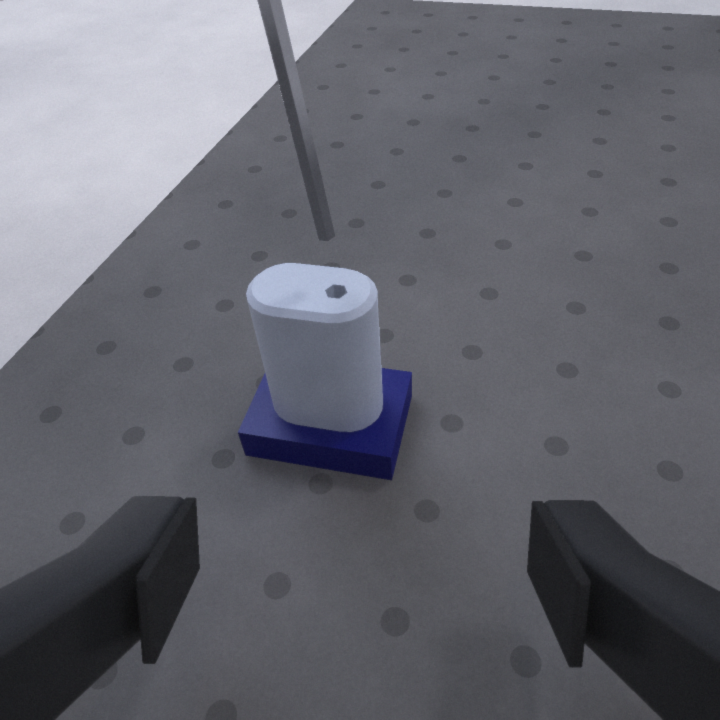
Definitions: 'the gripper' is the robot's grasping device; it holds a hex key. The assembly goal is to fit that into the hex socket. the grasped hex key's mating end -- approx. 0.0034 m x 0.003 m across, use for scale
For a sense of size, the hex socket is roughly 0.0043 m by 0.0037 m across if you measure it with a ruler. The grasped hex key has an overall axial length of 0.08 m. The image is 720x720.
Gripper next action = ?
Tilt the hex key's back end 6 degrees right and 3 degrees away from the camera, pivoting on its tip. Roll it 4 degrees counterclockwise, as seen from its back end. Shift the hex key 1 mm right and 3 mm toward the camera. Then slide it straight in.
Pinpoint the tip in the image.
(326, 236)
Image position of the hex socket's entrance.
(336, 291)
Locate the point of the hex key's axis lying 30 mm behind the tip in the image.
(285, 69)
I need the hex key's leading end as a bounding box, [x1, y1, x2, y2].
[317, 230, 335, 242]
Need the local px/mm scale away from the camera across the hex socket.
3.5
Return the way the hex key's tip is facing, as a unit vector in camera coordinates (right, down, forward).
[0.14, 0.65, 0.75]
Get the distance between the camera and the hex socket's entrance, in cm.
11.8 cm
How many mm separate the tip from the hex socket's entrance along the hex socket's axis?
10 mm
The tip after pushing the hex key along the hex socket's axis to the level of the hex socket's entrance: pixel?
(331, 282)
